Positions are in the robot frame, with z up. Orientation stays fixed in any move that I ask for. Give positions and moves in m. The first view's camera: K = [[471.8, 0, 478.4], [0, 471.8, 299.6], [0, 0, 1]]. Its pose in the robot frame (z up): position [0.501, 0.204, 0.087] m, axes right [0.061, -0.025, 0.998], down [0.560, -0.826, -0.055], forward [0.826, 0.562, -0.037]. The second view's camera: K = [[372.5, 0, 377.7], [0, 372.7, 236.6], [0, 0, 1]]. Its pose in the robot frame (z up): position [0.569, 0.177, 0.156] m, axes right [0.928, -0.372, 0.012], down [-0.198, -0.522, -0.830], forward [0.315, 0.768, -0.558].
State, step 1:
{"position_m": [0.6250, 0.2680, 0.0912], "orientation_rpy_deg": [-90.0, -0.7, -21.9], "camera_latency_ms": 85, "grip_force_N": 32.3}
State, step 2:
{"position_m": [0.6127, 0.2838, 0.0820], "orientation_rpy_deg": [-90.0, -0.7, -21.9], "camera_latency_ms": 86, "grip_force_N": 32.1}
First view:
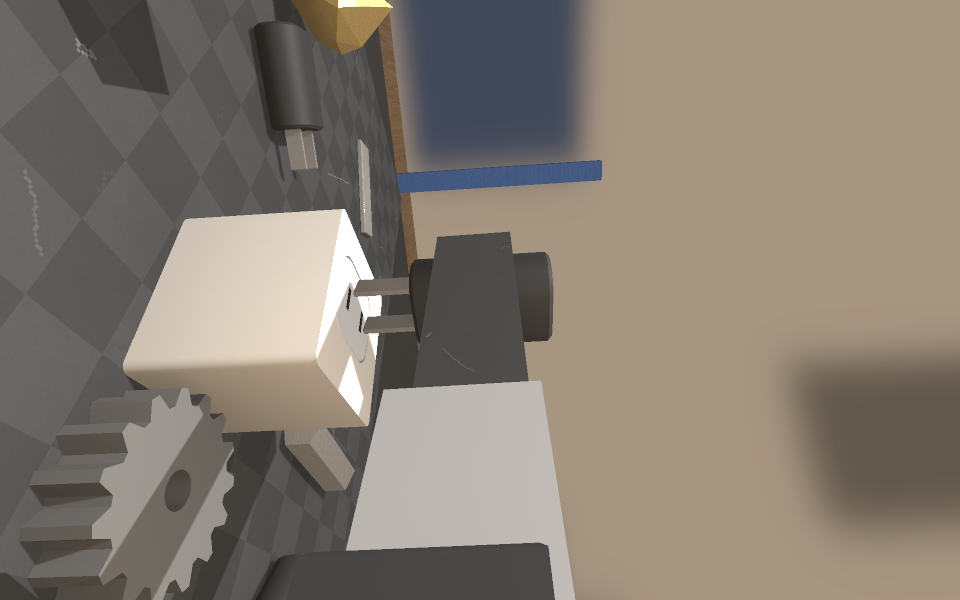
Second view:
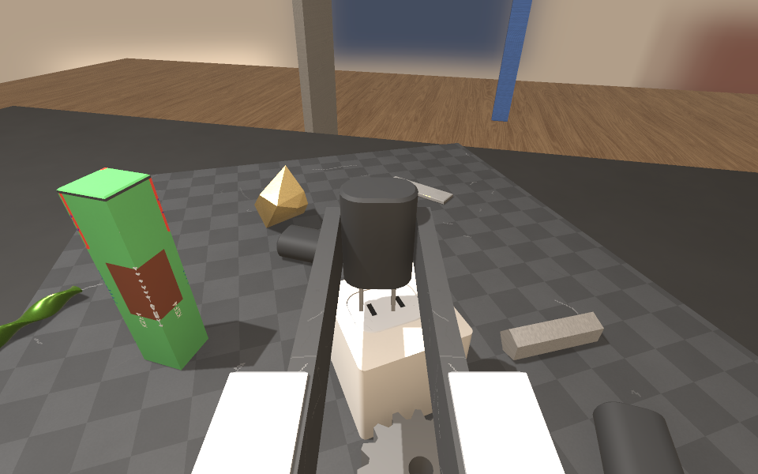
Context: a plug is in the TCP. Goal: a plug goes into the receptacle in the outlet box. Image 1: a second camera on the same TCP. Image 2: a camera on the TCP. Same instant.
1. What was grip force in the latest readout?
32.1 N
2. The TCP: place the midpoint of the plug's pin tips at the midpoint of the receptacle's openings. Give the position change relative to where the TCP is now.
[0.0047, 0.0020, -0.0031]
